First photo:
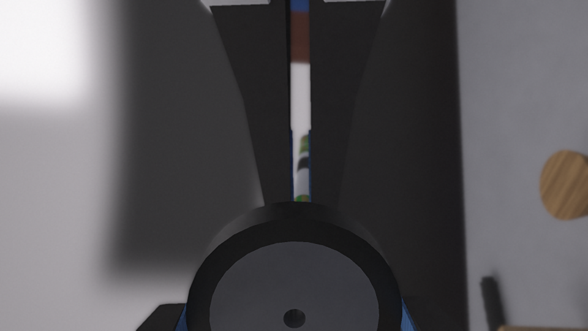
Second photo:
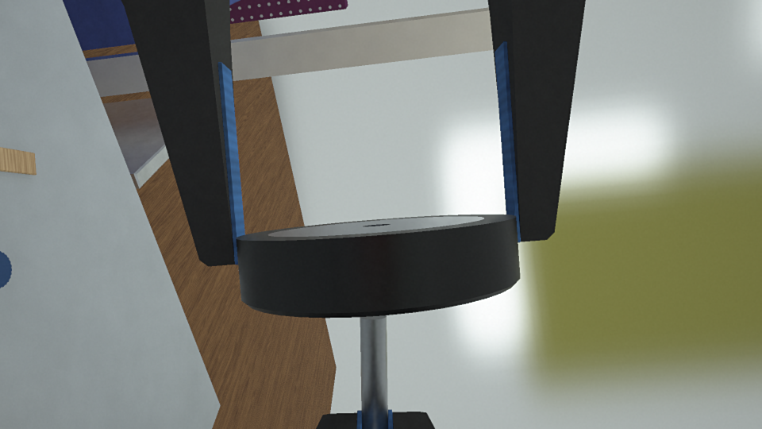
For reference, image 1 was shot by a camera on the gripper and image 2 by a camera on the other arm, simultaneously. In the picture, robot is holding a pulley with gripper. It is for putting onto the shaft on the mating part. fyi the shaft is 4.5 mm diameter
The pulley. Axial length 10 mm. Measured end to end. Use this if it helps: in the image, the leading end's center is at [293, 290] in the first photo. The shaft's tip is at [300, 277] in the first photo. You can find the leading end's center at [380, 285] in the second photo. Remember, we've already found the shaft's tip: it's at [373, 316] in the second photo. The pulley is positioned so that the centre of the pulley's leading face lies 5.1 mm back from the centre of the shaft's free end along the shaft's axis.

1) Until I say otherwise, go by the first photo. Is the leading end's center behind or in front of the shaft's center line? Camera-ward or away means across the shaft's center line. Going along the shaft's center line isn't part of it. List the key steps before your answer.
The first photo: leading end at [293, 290], shaft at [300, 277]
The second photo: leading end at [380, 285], shaft at [373, 316]
Let g be the gap along the axis, d the offset away from the first photo's camera, and s the offset to the right in the first photo
s ≈ -1.3 mm
In the first photo it looks 3.2 mm out along the axis: 0.53 g + 0.85 d + 0.01 s = 3.2
In the second photo it looks 5.1 mm out along the axis: 0.98 g + 0.22 d + 0.02 s = 5.1
Solving: g = 5.1 mm, d = 0.6 mm
=> behind
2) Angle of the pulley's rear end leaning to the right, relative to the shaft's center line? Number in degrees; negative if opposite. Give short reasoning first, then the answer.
Leading end at [293, 290]
10 mm back along its center line: [294, 317]
If it were straight, that would be at [291, 318]
The difference has a component of 2.9 px to the right
At about 4.7 px/mm, that's 2.9 / 4.7 = 0.6 mm
Its rear end leans asin(0.6 / 10) = 3° that way, so its leading end points to the left
=> 3
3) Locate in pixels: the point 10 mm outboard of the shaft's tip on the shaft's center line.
[298, 301]
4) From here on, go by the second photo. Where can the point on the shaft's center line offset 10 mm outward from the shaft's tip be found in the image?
[372, 257]
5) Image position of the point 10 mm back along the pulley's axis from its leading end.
[376, 227]
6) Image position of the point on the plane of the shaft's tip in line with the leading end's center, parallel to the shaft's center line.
[381, 315]
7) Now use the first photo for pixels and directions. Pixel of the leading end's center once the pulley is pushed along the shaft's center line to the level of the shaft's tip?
[294, 279]
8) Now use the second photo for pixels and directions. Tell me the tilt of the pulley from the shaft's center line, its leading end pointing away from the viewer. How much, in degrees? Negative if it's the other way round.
0
